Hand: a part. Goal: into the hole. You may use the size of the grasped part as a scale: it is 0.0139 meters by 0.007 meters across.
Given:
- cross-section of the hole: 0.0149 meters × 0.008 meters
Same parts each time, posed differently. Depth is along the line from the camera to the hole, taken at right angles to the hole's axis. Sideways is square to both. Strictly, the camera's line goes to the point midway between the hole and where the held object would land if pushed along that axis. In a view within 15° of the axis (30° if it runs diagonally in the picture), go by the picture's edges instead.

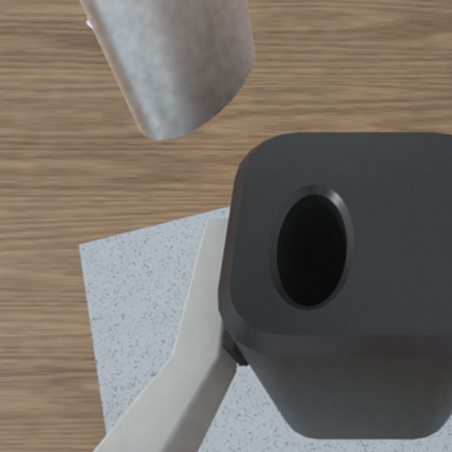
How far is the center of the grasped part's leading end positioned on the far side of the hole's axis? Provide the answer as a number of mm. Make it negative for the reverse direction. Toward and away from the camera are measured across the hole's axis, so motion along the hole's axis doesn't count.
5.8
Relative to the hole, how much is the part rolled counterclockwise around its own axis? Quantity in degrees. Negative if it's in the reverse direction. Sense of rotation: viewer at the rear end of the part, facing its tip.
-23
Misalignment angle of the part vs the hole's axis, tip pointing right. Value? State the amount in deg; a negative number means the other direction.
-3
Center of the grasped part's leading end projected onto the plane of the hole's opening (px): (246, 216)

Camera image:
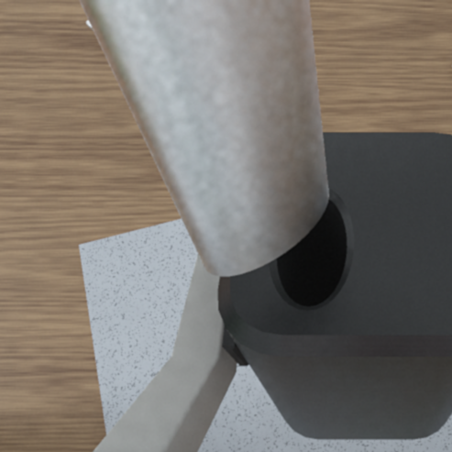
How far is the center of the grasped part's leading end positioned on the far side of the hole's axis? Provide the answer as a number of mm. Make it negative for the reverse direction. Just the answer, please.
-3.8
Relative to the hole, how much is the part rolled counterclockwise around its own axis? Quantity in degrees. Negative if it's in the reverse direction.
-42
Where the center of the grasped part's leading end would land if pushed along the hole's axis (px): (285, 280)

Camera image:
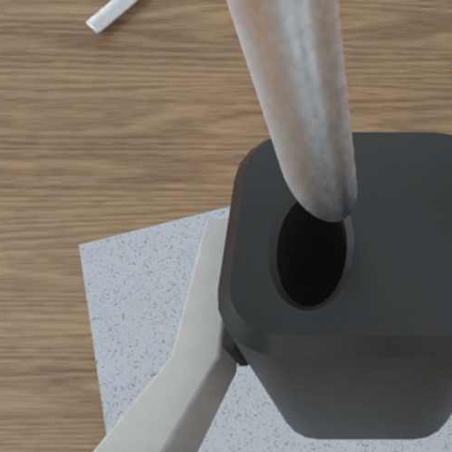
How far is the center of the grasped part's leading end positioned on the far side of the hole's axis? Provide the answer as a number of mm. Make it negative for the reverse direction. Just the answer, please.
3.9
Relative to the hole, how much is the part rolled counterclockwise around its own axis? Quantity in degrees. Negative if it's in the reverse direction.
22
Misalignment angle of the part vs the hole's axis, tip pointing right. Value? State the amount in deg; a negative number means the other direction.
3
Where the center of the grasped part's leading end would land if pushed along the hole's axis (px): (323, 212)

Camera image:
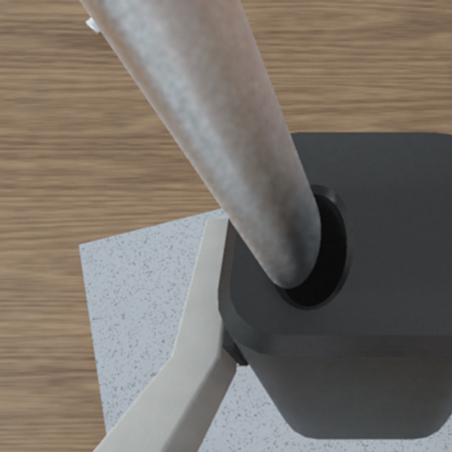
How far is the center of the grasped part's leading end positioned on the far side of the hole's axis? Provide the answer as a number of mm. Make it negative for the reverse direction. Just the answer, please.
0.6
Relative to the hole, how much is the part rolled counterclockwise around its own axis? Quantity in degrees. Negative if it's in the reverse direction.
5
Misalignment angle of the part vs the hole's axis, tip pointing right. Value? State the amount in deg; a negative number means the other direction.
7
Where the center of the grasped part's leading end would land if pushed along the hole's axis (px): (292, 242)

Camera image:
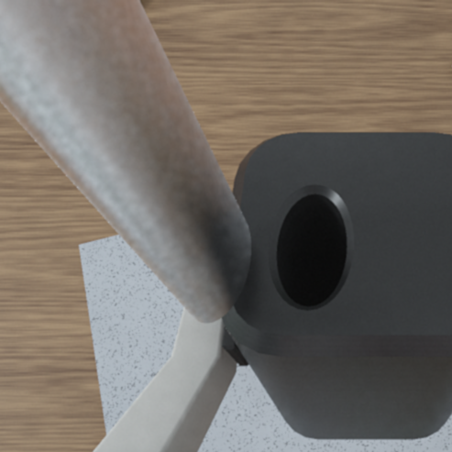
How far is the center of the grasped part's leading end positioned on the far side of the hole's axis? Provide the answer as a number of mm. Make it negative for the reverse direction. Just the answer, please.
-0.4
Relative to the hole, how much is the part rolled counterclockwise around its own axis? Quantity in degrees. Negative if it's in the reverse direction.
-1
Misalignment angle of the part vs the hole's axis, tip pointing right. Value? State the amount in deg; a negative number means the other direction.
3
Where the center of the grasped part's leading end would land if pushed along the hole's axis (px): (224, 274)

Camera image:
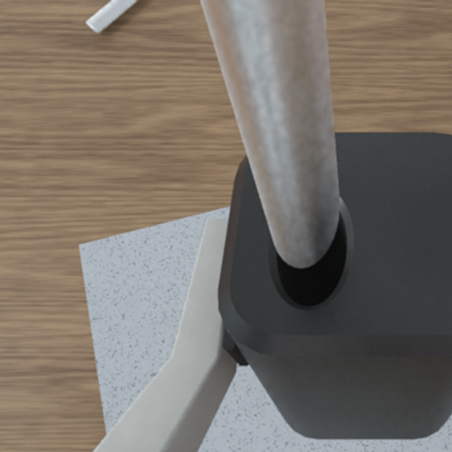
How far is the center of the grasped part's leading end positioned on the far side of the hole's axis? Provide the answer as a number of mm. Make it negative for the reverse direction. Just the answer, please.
0.0
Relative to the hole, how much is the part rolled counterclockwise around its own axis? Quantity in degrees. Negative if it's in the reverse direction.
0
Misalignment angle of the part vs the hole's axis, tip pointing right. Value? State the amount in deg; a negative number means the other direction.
0
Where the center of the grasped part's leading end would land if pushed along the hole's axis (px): (311, 243)
